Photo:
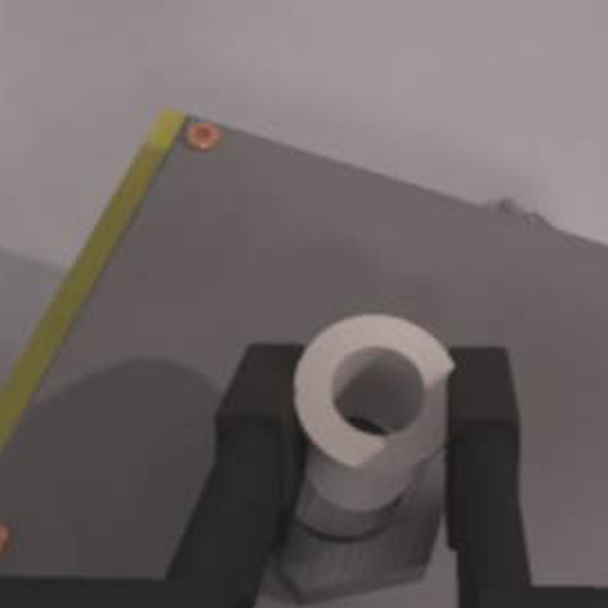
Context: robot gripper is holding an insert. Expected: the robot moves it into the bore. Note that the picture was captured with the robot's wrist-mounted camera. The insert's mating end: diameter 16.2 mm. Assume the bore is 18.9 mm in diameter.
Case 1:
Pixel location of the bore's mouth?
(344, 469)
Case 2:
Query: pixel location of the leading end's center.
(359, 455)
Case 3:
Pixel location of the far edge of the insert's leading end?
(368, 405)
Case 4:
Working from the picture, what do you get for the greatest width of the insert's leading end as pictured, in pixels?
110 px
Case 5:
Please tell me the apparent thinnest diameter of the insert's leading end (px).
106 px
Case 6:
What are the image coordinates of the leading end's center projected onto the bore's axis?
(347, 454)
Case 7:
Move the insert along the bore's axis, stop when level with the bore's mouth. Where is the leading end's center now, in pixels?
(356, 470)
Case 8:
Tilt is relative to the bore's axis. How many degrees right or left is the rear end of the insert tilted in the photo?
2° right.
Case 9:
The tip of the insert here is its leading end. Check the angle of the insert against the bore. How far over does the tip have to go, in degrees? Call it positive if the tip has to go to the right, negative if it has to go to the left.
+2°
